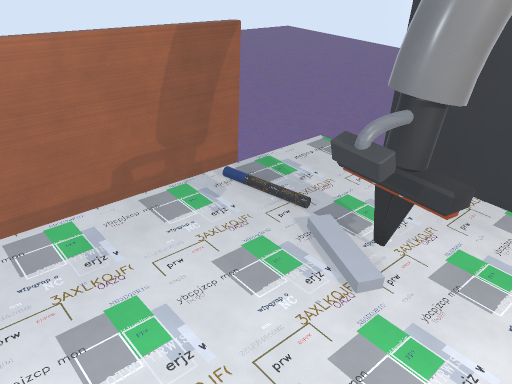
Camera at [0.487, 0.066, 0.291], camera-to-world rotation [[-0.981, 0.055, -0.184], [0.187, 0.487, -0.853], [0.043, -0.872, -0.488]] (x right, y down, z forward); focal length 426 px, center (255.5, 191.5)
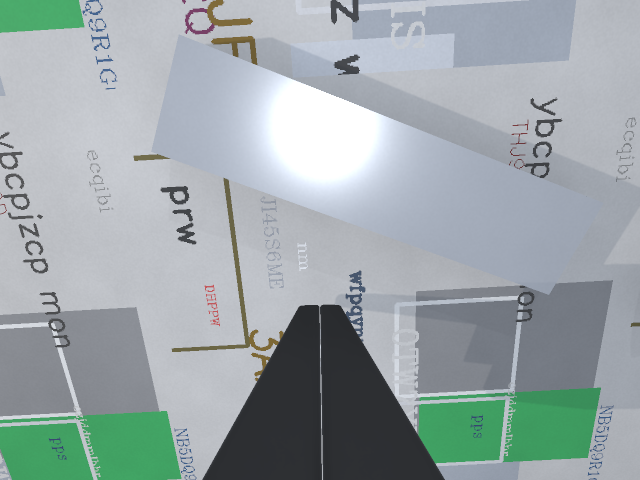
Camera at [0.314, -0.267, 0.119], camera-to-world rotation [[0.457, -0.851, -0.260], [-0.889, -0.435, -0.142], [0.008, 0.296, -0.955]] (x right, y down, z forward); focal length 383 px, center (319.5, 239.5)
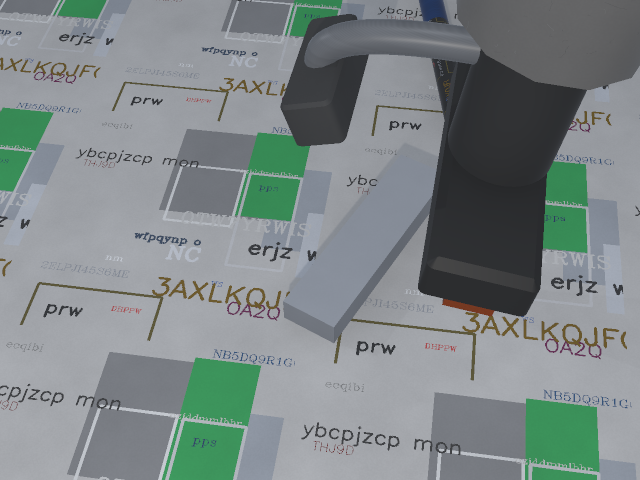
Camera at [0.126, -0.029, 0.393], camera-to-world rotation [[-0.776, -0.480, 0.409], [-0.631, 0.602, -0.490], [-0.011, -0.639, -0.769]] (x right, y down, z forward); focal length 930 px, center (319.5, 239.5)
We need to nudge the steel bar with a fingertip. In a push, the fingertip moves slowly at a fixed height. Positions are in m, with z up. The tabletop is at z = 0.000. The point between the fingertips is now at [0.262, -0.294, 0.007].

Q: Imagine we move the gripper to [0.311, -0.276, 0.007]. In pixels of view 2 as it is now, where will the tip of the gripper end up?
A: [341, 145]

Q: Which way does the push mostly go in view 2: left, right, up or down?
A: up

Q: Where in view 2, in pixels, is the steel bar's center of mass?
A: [378, 174]

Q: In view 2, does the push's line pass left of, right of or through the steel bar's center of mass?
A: Left of it

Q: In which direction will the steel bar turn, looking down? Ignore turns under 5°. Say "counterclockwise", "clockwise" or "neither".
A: clockwise
